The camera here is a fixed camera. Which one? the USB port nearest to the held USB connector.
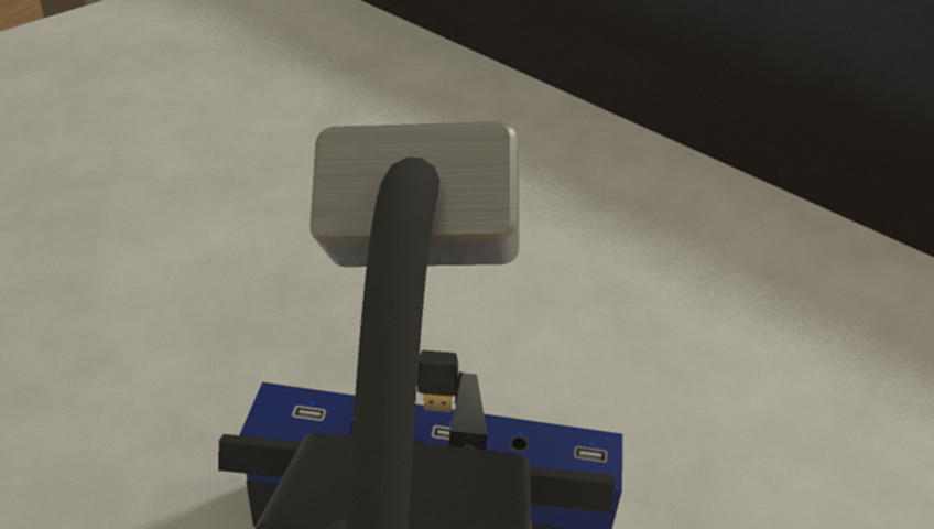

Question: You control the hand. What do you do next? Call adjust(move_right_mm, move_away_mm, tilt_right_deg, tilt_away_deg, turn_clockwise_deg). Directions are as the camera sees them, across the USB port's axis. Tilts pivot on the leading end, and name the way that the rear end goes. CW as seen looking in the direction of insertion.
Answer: adjust(5.0, -2.4, 2, 0, 3)

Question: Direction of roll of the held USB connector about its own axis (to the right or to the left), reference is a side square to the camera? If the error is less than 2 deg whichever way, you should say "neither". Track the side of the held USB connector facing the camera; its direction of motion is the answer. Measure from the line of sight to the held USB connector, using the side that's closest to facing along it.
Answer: Left

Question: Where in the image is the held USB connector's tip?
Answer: (438, 407)

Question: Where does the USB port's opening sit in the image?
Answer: (448, 433)

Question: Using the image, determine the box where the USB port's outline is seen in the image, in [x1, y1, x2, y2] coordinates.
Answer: [433, 427, 462, 439]

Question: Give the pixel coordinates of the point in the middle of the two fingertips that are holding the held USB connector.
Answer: (439, 374)

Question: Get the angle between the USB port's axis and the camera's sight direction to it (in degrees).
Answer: 40

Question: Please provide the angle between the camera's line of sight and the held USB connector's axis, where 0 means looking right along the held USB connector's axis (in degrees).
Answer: 42

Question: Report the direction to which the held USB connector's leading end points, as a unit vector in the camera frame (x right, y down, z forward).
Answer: [-0.02, 0.78, 0.63]

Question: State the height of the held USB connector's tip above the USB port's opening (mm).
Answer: 14

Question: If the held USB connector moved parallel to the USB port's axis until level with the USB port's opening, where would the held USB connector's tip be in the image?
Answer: (437, 428)

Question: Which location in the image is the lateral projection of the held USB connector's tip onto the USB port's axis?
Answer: (449, 412)

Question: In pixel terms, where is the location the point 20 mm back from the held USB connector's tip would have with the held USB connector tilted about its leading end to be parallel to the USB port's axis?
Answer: (439, 375)
